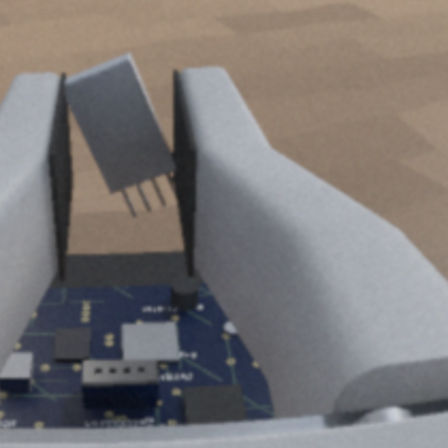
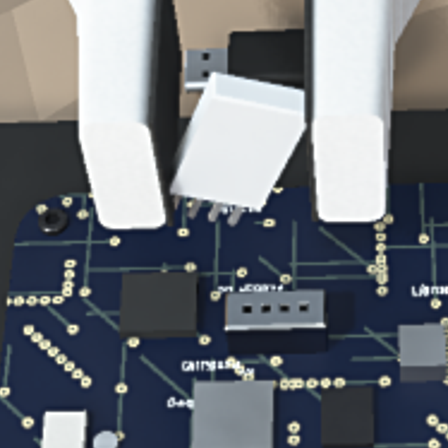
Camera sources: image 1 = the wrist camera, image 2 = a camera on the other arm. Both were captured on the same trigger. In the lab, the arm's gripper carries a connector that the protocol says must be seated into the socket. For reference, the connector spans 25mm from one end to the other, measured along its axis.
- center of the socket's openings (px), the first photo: [119, 370]
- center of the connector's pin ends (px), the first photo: [157, 208]
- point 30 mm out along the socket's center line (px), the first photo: [114, 233]
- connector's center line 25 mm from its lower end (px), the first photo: [96, 72]
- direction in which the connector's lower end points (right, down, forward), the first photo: [0.39, 0.85, 0.35]
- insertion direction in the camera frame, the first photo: [0.04, 0.90, 0.44]
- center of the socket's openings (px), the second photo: [275, 307]
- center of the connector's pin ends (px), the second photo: [201, 216]
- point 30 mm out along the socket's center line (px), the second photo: [260, 170]
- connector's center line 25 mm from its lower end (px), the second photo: [261, 95]
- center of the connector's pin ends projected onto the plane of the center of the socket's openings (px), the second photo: [222, 351]
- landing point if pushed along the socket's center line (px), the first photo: [157, 343]

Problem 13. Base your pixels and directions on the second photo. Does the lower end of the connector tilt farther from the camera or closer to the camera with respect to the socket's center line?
farther

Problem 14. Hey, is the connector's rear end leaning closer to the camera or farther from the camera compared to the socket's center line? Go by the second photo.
closer

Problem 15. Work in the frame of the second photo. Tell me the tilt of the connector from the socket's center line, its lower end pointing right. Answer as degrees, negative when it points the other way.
-20

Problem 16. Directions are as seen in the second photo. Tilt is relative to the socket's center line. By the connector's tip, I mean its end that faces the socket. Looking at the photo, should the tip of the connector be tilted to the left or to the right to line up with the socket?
To the right.

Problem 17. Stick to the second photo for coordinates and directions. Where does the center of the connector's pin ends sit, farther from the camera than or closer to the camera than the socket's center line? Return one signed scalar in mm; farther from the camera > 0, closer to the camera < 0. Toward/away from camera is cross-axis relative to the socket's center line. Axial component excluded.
-6

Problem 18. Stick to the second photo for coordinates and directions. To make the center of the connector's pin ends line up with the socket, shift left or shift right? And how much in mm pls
right, 8 mm

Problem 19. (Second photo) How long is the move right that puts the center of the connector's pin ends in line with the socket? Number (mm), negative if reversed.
8

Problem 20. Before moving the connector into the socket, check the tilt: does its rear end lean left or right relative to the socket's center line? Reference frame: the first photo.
left

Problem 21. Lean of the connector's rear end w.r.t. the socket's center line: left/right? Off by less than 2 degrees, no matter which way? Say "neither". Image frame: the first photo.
left
